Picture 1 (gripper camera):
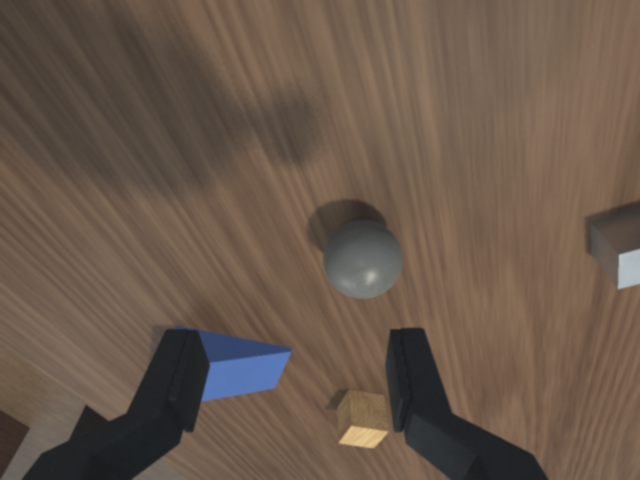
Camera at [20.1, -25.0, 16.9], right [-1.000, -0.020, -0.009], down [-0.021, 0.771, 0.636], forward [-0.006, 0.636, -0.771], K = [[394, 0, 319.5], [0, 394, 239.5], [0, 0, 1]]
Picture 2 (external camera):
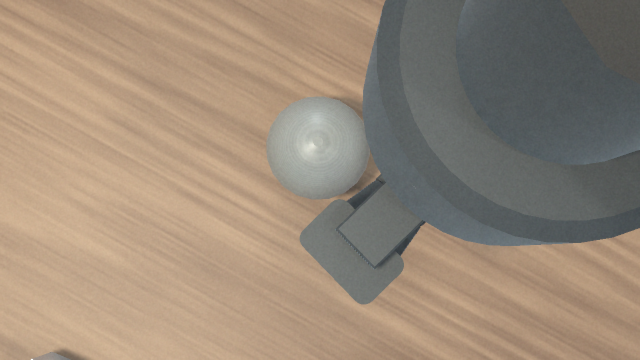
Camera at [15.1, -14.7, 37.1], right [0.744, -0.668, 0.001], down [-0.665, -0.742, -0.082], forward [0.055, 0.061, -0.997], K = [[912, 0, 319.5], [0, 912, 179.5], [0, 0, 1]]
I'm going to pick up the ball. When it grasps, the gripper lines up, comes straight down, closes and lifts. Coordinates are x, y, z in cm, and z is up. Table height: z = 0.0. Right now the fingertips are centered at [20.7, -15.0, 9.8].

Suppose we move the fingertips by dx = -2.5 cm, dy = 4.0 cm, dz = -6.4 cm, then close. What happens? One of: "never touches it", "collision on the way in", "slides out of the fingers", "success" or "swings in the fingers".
slides out of the fingers

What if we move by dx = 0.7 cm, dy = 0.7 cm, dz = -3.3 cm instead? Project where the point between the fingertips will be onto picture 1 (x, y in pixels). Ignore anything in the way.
[281, 283]
